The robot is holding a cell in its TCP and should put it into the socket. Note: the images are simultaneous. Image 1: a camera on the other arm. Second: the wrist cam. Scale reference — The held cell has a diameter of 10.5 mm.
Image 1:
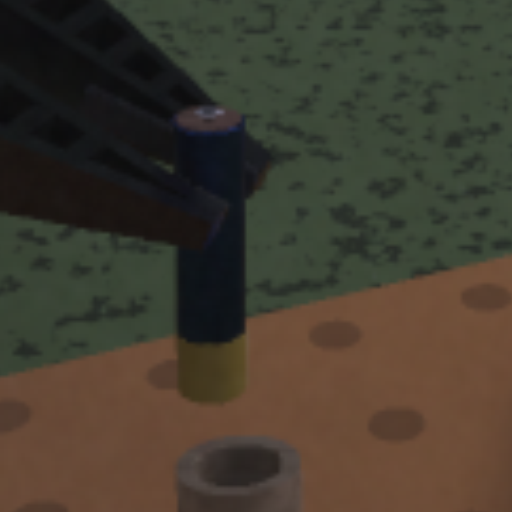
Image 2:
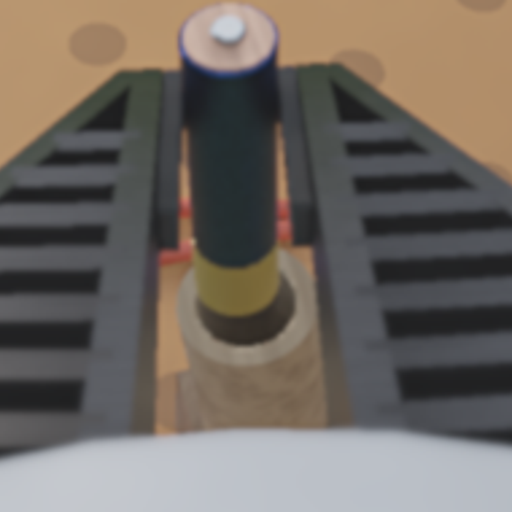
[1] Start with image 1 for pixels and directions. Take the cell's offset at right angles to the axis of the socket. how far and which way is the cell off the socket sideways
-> 3.4 mm left
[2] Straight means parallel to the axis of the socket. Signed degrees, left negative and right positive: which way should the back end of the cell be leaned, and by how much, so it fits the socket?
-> -2°
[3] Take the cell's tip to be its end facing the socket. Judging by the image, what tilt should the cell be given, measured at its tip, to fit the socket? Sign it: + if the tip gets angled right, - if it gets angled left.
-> 2°
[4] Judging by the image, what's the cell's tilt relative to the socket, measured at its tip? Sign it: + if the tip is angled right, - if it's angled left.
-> -2°
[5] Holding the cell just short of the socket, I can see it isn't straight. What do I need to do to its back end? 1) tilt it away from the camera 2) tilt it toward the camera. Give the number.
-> 1
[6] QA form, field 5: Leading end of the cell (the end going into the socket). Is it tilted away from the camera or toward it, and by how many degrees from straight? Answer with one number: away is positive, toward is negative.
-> 5°
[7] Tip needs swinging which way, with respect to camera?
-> Toward the camera.
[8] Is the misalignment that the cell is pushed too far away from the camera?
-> Yes
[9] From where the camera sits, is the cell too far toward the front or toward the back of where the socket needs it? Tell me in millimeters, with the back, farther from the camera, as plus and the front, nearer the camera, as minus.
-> +1.9 mm
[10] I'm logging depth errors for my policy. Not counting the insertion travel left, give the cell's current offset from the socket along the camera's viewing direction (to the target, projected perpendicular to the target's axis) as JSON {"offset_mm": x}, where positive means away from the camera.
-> {"offset_mm": 1.9}
